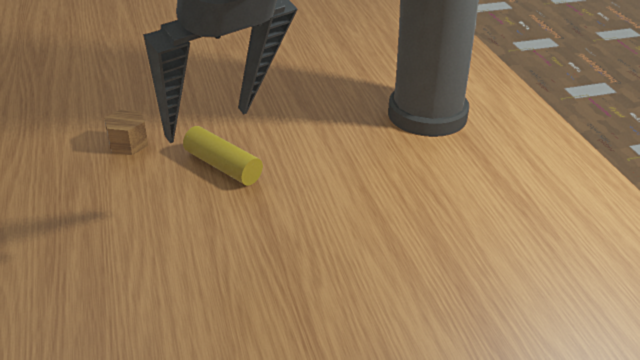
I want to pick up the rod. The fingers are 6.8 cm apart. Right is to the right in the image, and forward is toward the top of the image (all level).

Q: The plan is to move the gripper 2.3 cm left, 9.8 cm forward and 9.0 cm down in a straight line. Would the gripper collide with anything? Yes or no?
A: No
